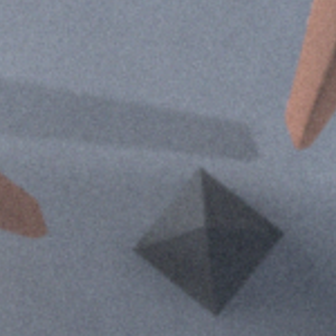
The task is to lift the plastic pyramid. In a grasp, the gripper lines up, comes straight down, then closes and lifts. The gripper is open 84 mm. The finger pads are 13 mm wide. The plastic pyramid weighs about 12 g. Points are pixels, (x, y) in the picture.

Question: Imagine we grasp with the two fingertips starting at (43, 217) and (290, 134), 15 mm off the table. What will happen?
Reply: The fingers miss it, and close on air.
